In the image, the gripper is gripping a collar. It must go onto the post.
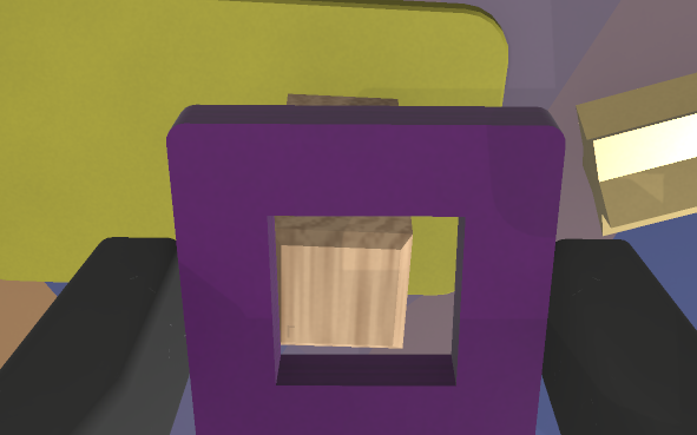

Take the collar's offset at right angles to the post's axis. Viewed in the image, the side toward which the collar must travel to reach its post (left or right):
Left

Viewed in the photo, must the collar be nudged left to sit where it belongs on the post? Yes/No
Yes

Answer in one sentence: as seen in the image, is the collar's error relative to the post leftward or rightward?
Its error is rightward.

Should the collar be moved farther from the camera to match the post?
Yes

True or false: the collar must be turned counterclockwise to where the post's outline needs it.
False

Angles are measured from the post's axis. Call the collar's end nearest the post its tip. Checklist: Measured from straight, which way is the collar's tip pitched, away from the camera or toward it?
The tip is pitched 7° away from the camera.

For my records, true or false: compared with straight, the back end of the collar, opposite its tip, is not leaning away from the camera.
True
